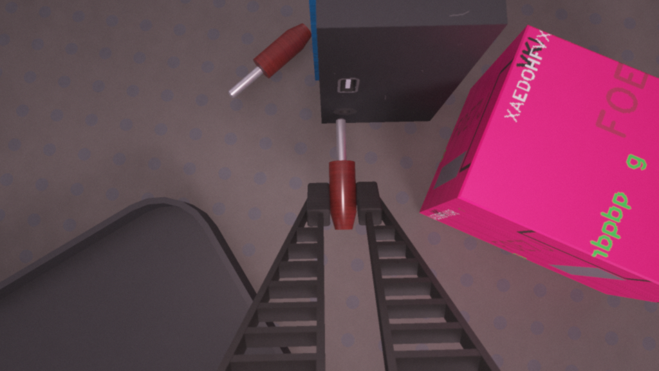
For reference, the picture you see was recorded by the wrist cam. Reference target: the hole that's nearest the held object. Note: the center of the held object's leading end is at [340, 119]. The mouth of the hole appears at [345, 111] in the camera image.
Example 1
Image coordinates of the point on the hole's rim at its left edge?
[339, 111]

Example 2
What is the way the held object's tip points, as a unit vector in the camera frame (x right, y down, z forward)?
[-0.02, -0.99, 0.13]

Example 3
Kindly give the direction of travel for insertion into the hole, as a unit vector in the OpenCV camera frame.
[-0.02, -0.99, 0.13]

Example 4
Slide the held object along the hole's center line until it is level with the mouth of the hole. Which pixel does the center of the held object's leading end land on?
[340, 114]

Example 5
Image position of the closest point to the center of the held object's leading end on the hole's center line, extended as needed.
[345, 116]

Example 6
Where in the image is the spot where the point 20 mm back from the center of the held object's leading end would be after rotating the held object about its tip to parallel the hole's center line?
[342, 167]

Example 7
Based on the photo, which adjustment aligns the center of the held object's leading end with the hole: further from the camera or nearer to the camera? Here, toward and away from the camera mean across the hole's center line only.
nearer

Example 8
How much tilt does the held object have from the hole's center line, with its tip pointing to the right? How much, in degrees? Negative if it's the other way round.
0

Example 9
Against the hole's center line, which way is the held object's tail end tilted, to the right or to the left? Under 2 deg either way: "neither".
neither

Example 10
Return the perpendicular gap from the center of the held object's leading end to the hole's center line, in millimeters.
3.7 mm
